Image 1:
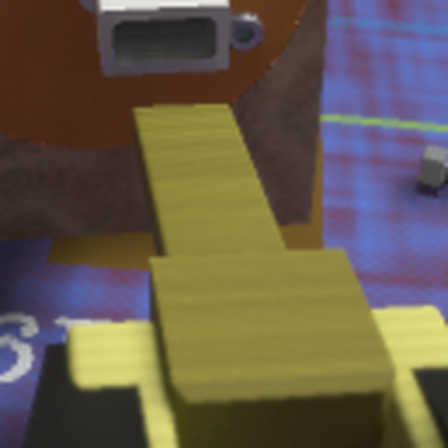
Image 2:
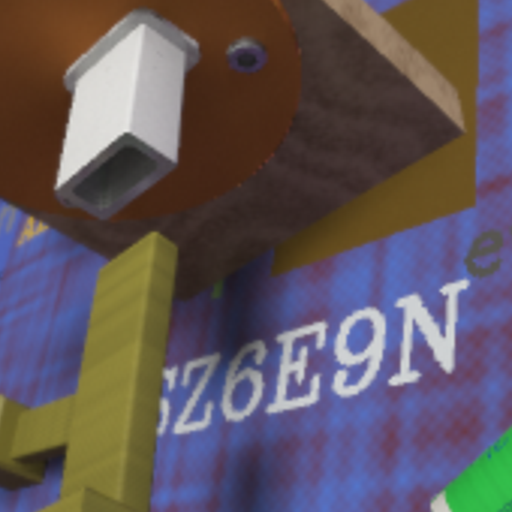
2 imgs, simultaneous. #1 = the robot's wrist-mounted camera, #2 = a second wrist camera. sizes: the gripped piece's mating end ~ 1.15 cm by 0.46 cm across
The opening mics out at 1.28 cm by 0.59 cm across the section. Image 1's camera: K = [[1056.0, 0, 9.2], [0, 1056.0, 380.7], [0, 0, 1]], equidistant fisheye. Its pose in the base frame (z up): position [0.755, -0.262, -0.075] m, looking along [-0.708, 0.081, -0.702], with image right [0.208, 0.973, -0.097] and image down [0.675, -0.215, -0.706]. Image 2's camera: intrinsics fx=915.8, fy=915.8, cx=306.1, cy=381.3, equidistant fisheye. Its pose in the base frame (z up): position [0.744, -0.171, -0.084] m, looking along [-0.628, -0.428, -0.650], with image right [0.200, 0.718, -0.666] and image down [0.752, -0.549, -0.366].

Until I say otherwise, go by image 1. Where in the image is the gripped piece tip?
(180, 123)
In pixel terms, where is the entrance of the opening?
(165, 40)
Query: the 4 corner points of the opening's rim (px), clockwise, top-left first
(112, 21), (217, 16), (217, 59), (114, 64)
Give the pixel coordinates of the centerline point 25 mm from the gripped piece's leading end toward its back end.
(216, 239)
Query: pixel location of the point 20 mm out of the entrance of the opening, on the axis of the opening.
(185, 123)
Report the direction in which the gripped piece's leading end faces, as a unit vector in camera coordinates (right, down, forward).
[0.00, -0.65, 0.76]
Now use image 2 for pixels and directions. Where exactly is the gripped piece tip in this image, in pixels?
(137, 260)
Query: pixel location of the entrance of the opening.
(114, 178)
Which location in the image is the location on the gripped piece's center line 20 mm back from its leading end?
(118, 388)
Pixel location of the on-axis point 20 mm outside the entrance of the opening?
(99, 298)
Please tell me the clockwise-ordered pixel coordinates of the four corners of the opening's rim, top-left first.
(69, 191), (128, 142), (162, 165), (102, 211)
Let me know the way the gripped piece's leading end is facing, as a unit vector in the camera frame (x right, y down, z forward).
[0.00, -0.82, 0.58]
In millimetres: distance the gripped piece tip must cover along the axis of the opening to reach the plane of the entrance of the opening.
11.7 mm
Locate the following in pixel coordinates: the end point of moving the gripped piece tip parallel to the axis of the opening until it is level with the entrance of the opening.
(144, 194)
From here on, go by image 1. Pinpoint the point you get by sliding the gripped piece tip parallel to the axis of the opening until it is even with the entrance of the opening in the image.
(169, 75)
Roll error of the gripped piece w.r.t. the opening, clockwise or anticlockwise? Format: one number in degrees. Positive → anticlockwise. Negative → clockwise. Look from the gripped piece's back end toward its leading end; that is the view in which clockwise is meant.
-1
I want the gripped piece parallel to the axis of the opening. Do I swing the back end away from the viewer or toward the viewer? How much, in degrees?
4° away
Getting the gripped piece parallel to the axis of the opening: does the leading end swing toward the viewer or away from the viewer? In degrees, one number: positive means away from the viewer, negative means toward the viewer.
-4
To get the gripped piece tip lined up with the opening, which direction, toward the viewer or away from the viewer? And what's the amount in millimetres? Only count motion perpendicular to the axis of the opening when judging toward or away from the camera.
4.9 mm toward
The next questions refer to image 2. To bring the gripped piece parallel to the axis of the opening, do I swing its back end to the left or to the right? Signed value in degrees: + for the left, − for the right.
-3
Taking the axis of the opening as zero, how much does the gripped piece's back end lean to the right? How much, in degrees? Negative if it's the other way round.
-3
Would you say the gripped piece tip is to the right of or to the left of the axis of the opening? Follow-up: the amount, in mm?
4.3 mm right
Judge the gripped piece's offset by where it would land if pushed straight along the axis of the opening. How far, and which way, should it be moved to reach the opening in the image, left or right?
4.3 mm left
